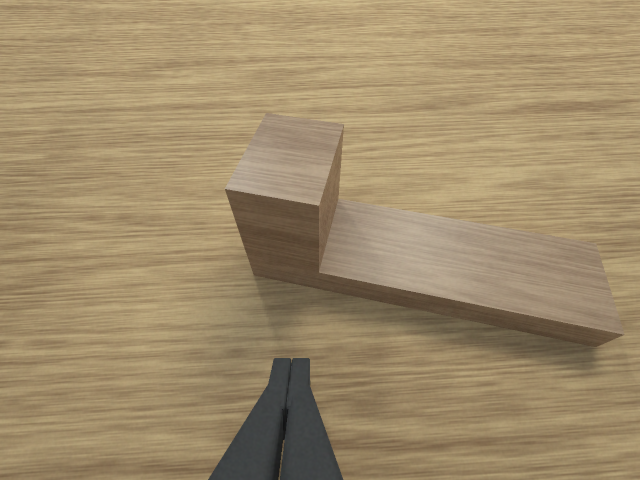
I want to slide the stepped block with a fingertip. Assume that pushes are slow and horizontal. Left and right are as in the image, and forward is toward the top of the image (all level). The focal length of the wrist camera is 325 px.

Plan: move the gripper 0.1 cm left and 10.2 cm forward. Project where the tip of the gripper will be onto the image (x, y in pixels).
(298, 181)

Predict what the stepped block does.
It slides, and turns clockwise by about 40° (seen from above).
